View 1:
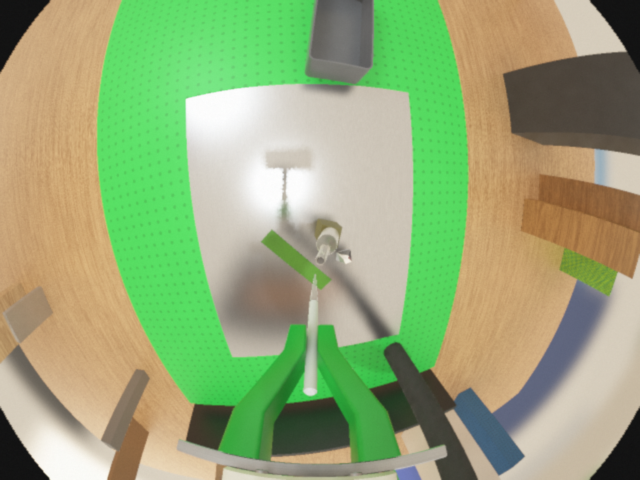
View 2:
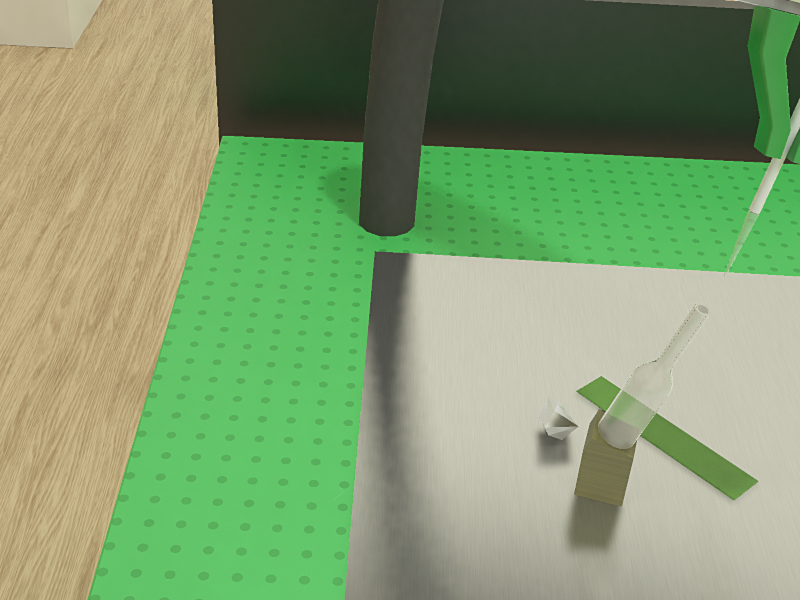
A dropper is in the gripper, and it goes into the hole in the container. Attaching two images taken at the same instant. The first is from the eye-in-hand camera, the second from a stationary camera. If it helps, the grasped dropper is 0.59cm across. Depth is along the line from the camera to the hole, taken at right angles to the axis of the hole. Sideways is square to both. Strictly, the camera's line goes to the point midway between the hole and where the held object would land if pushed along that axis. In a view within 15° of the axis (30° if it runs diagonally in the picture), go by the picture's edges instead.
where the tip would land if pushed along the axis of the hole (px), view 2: (704, 304)
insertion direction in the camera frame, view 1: [0.13, -0.23, 0.97]
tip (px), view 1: (315, 274)
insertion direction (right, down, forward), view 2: [-0.33, 0.71, 0.62]
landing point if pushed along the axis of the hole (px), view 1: (318, 265)
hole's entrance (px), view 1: (320, 260)
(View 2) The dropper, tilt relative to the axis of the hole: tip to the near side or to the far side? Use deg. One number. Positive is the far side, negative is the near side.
-2
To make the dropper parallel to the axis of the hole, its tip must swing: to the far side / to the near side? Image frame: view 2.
far side
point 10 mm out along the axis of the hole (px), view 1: (319, 264)
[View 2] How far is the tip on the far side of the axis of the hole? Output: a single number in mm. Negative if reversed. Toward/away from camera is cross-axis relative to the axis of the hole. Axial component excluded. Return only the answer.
+5.6
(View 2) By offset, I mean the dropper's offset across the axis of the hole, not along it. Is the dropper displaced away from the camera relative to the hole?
Yes
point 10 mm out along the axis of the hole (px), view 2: (711, 296)
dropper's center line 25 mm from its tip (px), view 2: (741, 239)
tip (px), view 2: (724, 276)
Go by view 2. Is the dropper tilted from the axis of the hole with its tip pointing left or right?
right
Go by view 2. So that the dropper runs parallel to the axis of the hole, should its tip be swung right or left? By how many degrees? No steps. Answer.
9 degrees left
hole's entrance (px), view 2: (702, 309)
